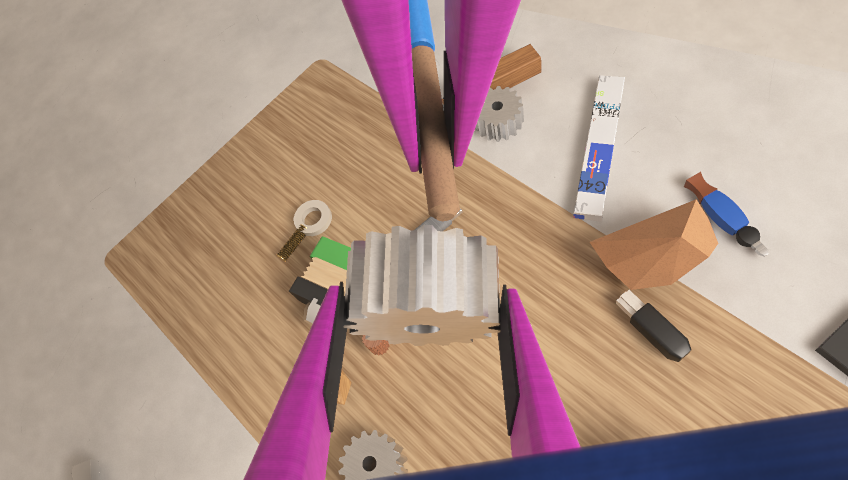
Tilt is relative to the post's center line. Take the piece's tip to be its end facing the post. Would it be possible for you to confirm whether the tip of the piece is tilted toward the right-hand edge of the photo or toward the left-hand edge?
It is tilted toward the right-hand edge.
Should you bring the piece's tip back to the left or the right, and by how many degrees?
The left, 8°
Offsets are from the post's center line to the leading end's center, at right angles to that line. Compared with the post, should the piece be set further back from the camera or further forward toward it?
Further back
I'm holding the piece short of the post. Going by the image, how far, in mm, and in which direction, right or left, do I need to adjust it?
7.6 mm, right
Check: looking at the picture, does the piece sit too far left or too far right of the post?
Too far left
